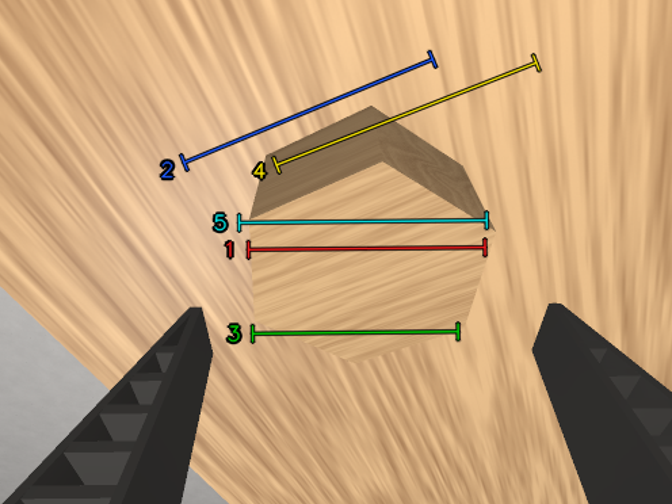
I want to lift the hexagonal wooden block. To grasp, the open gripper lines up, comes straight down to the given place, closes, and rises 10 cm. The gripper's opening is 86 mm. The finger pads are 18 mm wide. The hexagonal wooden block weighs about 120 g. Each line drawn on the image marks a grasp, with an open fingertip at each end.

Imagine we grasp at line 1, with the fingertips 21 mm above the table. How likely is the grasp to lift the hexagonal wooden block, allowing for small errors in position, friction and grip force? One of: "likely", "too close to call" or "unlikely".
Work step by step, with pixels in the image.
Open fingertips: (248, 249) and (485, 247)
Way in: clear.
The fingers overlap it by 21 mm from their tips.
Width at the pads: 74 mm
Once gripped, the pads press on it head-on.
Weight: about 120 g
Center of mass: (362, 240), 4 mm horizontally from the middle of where it's gripped
The pads can hold that.
Answer: likely
